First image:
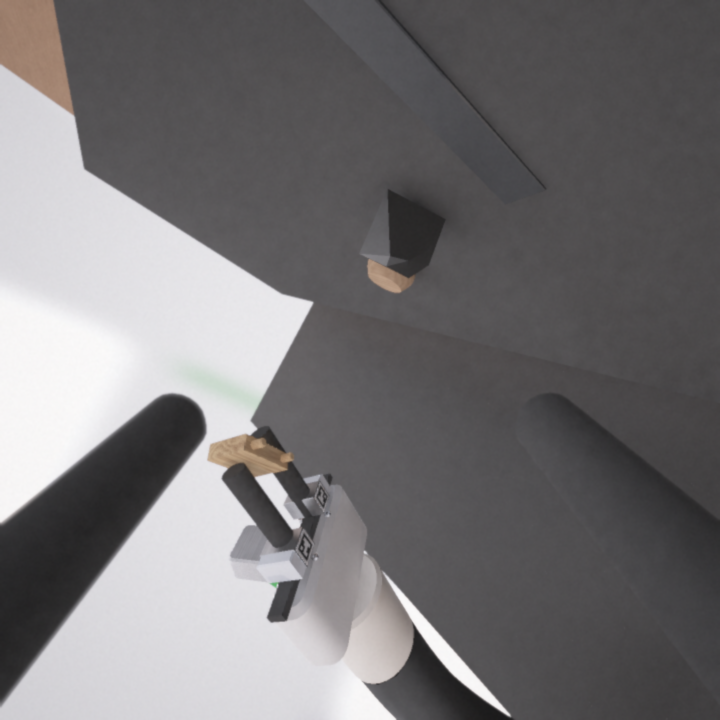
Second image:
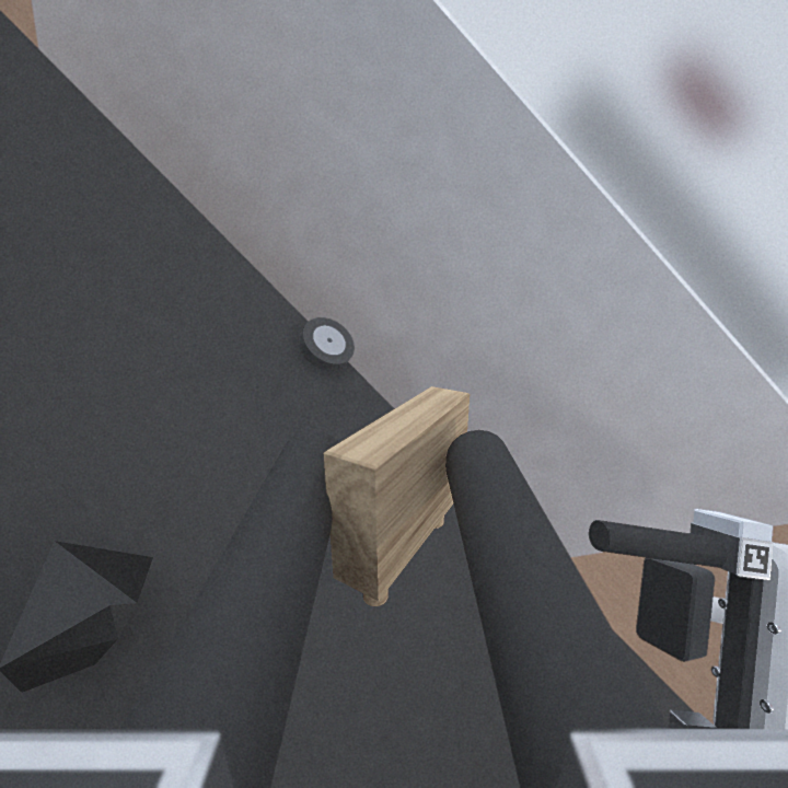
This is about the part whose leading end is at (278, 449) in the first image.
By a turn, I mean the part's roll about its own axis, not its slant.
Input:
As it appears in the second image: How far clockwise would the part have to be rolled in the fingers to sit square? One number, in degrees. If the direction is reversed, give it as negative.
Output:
-31
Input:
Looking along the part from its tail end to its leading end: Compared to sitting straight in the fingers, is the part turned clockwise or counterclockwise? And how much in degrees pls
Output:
31 deg clockwise
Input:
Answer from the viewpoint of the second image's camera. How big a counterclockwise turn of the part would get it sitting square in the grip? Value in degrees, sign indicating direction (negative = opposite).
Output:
+31
